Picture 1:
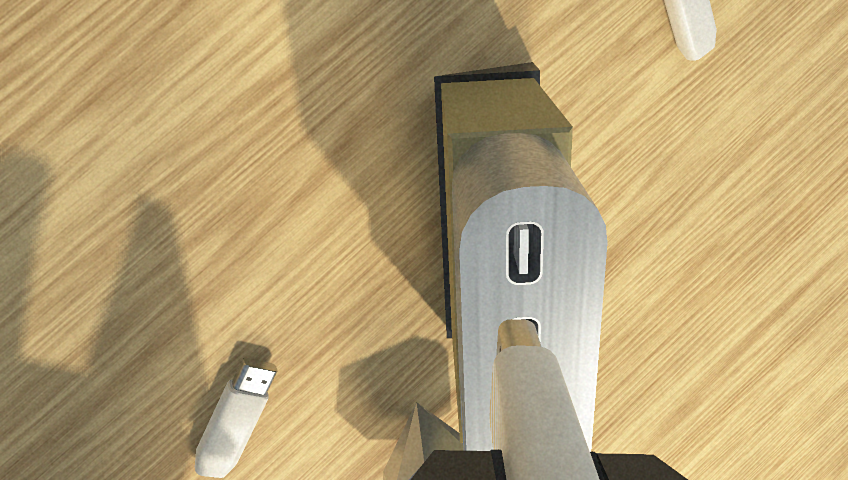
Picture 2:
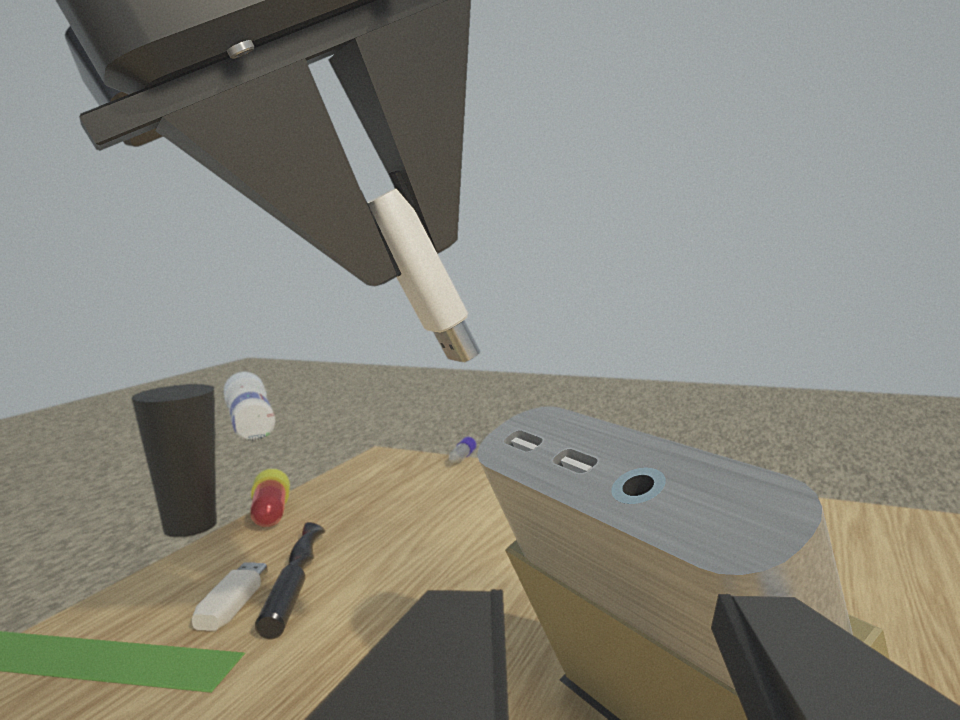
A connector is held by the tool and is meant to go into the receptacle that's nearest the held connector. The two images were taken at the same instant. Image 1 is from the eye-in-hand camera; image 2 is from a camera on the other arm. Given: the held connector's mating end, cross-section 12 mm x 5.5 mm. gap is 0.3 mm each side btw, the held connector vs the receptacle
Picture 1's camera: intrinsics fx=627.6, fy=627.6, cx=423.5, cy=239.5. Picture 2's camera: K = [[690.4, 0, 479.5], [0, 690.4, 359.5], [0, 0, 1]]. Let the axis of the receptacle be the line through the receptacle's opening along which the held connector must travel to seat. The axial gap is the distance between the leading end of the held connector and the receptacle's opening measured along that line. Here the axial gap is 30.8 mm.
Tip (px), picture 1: [514, 354]
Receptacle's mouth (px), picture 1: [524, 254]
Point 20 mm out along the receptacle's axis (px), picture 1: [542, 309]
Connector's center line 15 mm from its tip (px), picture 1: [528, 414]
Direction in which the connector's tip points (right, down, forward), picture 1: [0.02, -0.33, 0.94]
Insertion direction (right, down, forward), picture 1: [0.00, -0.43, 0.90]
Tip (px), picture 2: [464, 355]
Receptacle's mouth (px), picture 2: [523, 440]
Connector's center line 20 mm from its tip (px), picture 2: [426, 285]
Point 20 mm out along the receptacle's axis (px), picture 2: [495, 378]
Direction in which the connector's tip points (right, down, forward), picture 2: [0.44, 0.84, 0.30]
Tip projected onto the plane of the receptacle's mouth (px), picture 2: [508, 454]
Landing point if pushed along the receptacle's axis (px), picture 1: [493, 259]
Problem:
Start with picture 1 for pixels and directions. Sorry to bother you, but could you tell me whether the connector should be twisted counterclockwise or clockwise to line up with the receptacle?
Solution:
Counterclockwise
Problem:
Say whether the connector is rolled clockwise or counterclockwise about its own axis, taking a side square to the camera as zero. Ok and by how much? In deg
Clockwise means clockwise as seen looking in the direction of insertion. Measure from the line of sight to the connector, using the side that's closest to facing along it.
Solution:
16° clockwise
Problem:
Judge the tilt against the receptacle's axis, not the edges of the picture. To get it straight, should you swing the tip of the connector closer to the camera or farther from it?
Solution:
closer
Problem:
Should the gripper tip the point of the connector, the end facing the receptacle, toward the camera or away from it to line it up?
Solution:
Toward the camera
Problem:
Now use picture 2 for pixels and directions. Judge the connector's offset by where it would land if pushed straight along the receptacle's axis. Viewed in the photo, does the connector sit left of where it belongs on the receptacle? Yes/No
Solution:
Yes
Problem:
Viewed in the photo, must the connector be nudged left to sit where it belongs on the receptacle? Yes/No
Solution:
No
